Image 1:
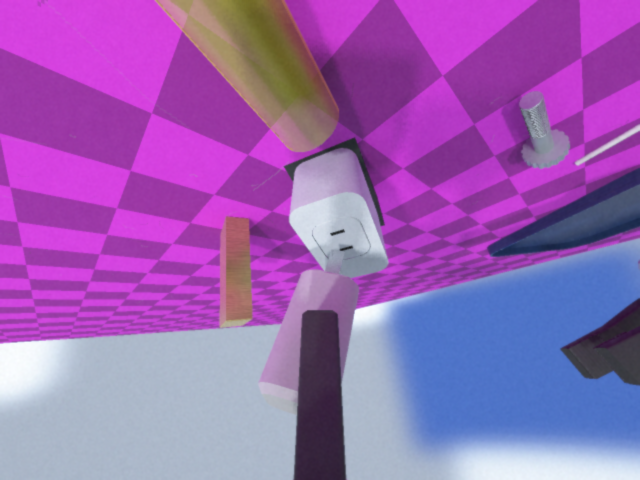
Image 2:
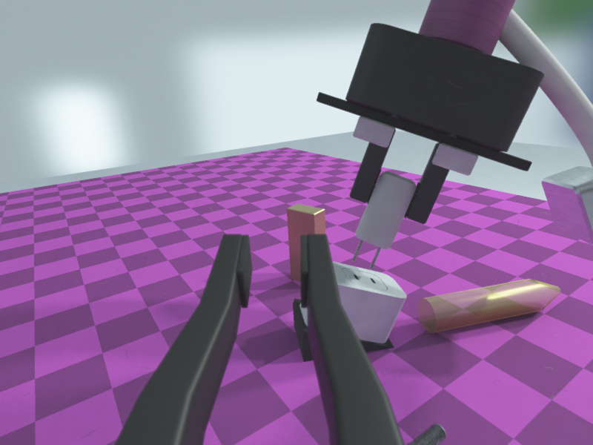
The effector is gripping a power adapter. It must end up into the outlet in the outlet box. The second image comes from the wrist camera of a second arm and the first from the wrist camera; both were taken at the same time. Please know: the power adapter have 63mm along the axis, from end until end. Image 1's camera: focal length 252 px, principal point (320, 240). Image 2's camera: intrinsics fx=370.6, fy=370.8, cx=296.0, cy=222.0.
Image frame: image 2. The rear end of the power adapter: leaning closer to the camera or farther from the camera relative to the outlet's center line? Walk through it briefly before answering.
If it were straight, the power adapter would be seen about 71° from end-on
It's seen about 86° from end-on
Its rear end leans 86 - 71 = 15° farther from the camera, so its tip points closer to the camera
Final answer: farther

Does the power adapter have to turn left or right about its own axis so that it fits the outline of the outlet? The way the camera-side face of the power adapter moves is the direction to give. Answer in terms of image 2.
right

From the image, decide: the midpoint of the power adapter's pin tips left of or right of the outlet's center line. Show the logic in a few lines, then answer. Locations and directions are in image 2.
Tip at (361, 264), outlet at (364, 278)
Gap along the axis ≈ 7.7 mm
Pushed straight in, it lands at (357, 274)
Its miss has a component of 7.9 px left
Scale that way ≈ 1.51 px/mm
Offset = 7.9 / 1.51 = 5.2 mm
Final answer: left

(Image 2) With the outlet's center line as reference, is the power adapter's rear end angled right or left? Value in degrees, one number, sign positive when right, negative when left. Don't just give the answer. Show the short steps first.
Tip at (361, 264)
50 mm back along its center line: (391, 196)
If it were straight, that would be at (389, 196)
The difference has a component of 1.3 px right
At about 1.56 px/mm, that's 1.3 / 1.56 = 0.8 mm
Its rear end leans asin(0.8 / 50) = 1° that way, so its tip points left
Final answer: 1

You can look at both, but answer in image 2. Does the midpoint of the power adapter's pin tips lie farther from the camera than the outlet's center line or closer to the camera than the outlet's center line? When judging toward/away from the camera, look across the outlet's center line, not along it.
farther

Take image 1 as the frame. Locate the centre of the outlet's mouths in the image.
(342, 240)

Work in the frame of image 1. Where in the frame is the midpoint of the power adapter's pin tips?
(337, 259)

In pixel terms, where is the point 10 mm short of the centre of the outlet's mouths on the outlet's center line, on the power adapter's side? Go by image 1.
(343, 256)

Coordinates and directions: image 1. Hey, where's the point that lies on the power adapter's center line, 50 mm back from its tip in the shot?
(307, 365)

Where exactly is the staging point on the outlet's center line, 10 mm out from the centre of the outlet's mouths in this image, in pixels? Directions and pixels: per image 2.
(369, 265)

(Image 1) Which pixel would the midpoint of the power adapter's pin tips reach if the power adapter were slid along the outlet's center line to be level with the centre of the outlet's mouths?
(336, 247)

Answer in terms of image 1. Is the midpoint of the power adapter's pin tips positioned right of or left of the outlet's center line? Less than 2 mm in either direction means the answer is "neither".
left

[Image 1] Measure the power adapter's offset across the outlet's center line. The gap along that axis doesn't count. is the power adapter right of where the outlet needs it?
no

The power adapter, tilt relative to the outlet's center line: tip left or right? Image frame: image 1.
right

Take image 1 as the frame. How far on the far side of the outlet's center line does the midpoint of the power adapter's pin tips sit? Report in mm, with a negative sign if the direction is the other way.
4.8

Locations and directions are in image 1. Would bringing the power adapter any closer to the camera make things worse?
No
